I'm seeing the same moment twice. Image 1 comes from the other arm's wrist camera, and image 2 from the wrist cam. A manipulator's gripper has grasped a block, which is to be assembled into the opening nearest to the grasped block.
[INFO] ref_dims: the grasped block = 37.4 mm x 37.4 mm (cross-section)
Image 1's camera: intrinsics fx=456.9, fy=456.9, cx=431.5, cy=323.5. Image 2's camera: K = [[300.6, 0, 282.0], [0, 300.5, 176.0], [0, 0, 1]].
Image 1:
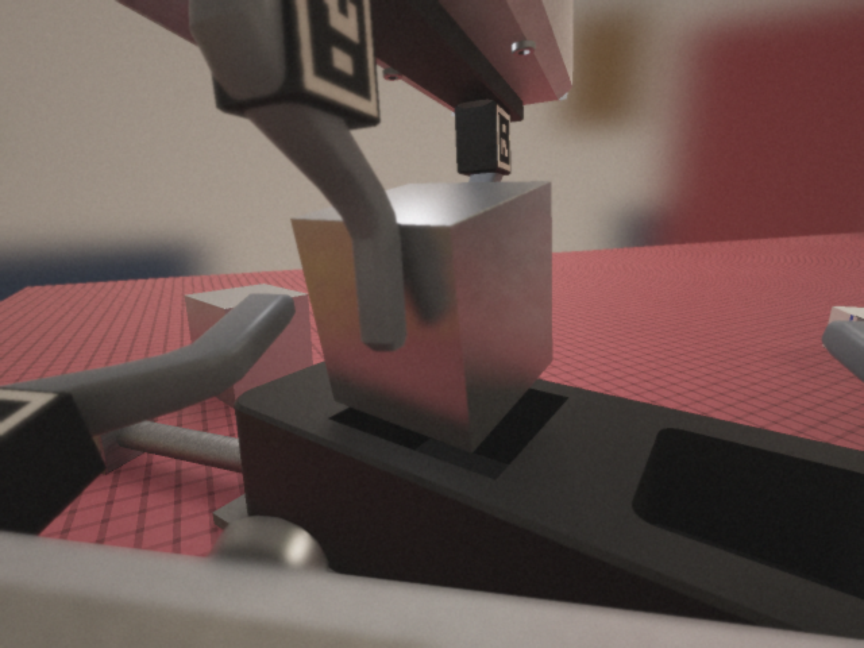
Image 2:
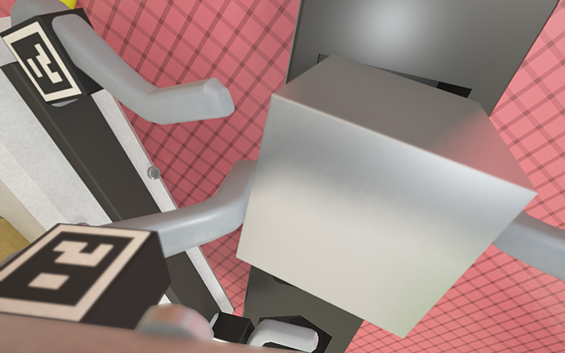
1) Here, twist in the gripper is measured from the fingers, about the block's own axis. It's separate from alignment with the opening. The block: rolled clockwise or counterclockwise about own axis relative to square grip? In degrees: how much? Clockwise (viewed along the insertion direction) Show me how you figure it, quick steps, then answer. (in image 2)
Across its leading end, its midline runs from (312, 118) to (438, 165)
Square in the fingers, that would run from (310, 133) to (445, 149)
So it's rolled about 15° clockwise
Answer: clockwise, 15 deg
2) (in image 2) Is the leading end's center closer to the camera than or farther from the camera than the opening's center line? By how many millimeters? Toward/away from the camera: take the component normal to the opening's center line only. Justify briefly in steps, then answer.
Image 2: leading end at (373, 141), opening at (368, 139)
Image 1: leading end at (446, 381), opening at (454, 407)
Let g be the gap along the axis, d the offset away from image 2's camera, and s the offset to the right in image 2
s ≈ 1.3 mm
In image 2 it looks 0.7 mm out along the axis: 0.44 g + 0.9 d - 0.01 s = 0.7
In image 1 it looks 6.1 mm out along the axis: 0.9 g - 0.02 d + 0.43 s = 6.1
Solving: g = 6.1 mm, d = -2.2 mm
Answer: closer, 2.2 mm
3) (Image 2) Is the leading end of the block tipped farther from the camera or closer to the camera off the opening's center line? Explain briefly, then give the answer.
Leading end at (373, 141)
30 mm back along its center line: (357, 195)
If it were straight, that would be at (385, 205)
The difference has a component of 11.9 px closer to the camera
At about 3.93 px/mm, that's 11.9 / 3.93 = 3.0 mm
Its rear end leans asin(3.0 / 30) = 6° that way, so its leading end points farther from the camera
Answer: farther
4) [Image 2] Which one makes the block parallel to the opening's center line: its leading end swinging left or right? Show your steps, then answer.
Leading end at (373, 141)
30 mm back along its center line: (357, 195)
If it were straight, that would be at (385, 205)
The difference has a component of 25.8 px left
At about 5.08 px/mm, that's 25.8 / 5.08 = 5.1 mm
Its rear end leans asin(5.1 / 30) = 10° that way, so its leading end points right
Answer: left
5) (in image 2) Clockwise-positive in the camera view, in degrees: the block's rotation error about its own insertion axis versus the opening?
3°
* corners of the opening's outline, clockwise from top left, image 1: (327, 418), (430, 364), (569, 397), (495, 480)
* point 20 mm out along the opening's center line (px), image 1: (456, 326)
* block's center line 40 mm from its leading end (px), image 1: (425, 211)
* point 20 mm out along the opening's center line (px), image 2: (374, 173)
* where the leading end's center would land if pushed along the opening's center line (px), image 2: (371, 132)
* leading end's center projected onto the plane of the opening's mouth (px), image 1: (445, 404)
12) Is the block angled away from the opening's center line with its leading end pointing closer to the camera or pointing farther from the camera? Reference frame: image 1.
farther
